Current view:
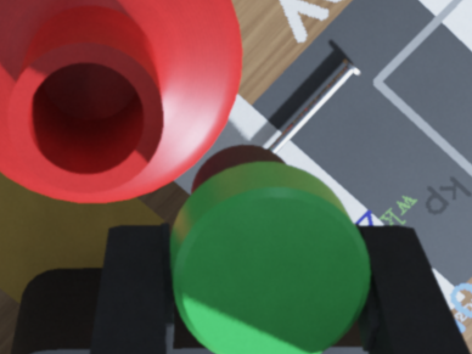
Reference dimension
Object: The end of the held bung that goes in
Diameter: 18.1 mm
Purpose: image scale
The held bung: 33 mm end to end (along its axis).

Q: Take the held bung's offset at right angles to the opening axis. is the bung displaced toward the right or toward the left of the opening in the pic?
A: toward the right
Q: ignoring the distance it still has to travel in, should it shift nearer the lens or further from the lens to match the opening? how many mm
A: nearer the lens, 14.7 mm
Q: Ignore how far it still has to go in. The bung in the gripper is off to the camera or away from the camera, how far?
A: Away from the camera, 14.7 mm.
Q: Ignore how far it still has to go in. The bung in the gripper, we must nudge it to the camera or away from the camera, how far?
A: To the camera, 14.7 mm.
